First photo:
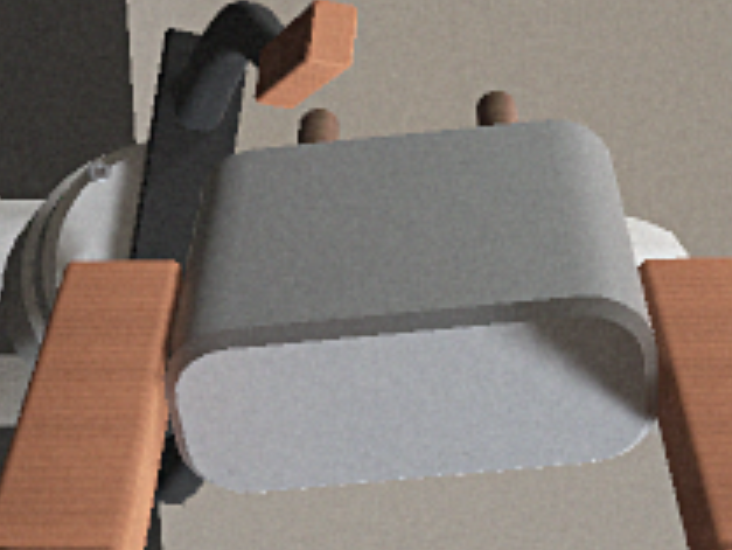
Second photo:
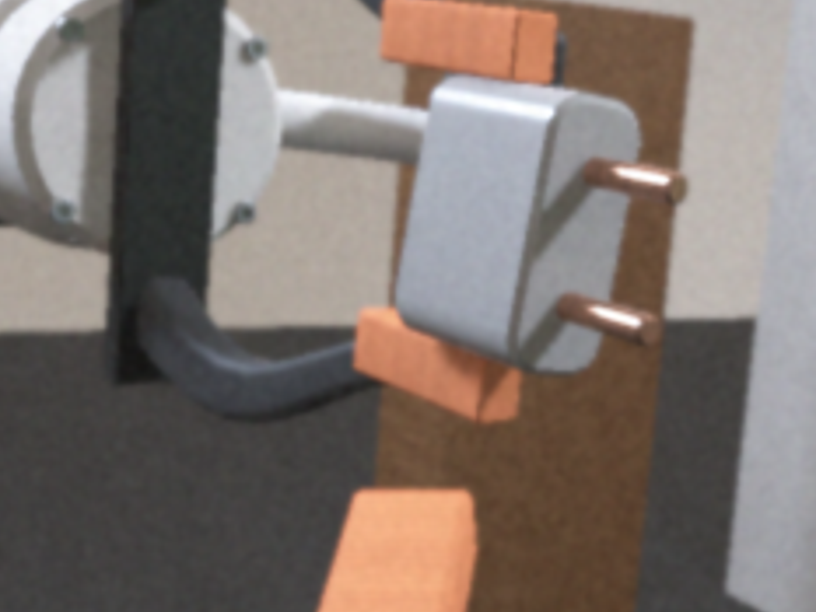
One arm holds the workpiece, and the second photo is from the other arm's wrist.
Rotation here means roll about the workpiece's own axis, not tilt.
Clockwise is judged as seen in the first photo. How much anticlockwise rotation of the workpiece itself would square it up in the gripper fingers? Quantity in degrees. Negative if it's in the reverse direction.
-7
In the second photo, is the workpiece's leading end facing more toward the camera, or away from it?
Toward
